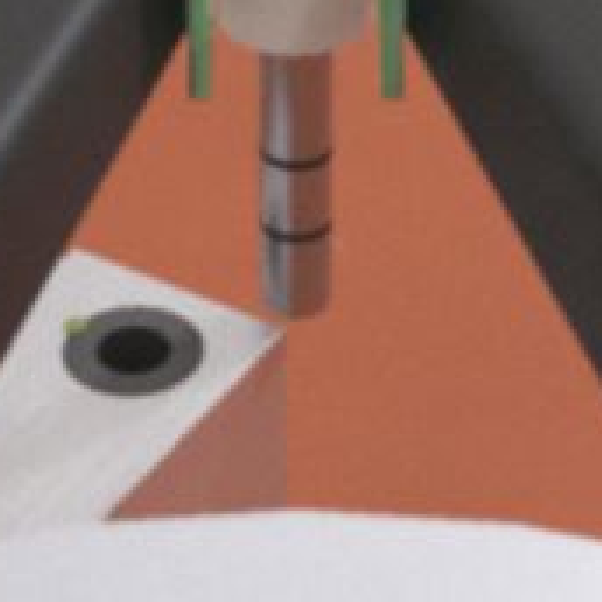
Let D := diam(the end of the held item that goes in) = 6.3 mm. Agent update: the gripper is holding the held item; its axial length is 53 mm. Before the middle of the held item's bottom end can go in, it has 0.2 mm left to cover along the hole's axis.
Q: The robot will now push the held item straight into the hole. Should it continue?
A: No. Shift the held item 14.3 mm left and 5.7 mm to the near side. Then guide it straight in.
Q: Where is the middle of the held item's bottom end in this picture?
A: (296, 304)
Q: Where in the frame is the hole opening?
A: (133, 350)
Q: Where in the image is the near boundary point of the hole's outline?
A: (132, 374)
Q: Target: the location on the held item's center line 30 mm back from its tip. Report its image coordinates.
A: (296, 14)
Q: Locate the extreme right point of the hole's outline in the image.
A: (171, 349)
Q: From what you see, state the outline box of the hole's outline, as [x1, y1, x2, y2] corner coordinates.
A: [95, 326, 171, 374]
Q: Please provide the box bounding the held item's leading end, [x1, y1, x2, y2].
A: [271, 288, 321, 319]
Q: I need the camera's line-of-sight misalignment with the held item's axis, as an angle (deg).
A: 52 degrees
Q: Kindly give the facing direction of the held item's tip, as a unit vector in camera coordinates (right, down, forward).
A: [0.00, 0.88, 0.48]
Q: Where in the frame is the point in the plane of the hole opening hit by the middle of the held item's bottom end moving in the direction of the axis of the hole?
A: (296, 305)
